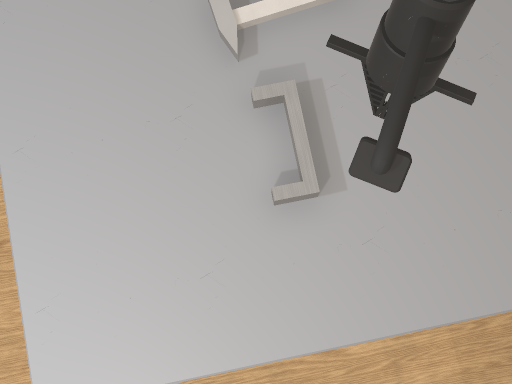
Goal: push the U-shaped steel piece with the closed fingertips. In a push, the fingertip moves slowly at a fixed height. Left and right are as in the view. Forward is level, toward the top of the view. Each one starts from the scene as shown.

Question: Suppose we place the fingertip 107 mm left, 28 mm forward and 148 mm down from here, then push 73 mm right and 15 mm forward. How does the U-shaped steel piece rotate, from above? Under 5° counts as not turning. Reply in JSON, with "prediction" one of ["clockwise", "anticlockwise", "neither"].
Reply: {"prediction": "clockwise"}

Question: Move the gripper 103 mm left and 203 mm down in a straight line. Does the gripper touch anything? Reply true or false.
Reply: true

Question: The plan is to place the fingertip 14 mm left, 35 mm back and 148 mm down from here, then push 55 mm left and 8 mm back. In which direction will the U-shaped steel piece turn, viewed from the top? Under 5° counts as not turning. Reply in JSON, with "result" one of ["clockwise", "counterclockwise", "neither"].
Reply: {"result": "clockwise"}

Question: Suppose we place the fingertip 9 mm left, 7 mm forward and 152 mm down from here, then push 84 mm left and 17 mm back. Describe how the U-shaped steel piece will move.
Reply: It slides, and turns clockwise by about 35° (seen from above).

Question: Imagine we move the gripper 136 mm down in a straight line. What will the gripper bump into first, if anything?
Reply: Nothing

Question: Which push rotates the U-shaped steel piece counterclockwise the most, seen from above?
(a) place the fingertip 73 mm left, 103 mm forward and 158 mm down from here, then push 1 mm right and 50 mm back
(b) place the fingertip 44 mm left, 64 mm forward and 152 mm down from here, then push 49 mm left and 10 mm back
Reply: (b)

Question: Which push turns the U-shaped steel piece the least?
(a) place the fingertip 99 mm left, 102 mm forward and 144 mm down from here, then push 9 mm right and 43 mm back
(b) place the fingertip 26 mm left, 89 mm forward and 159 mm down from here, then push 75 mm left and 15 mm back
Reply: (a)

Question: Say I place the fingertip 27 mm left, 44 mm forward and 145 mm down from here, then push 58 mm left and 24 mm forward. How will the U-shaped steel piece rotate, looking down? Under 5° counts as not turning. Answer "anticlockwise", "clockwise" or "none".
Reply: anticlockwise

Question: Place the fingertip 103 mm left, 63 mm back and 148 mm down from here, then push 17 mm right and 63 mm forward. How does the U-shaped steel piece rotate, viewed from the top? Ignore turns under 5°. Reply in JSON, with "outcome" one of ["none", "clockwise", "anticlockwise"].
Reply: {"outcome": "none"}

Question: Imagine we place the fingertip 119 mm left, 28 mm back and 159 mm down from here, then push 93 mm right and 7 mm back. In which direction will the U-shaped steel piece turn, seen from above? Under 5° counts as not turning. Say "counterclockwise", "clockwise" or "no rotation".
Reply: counterclockwise
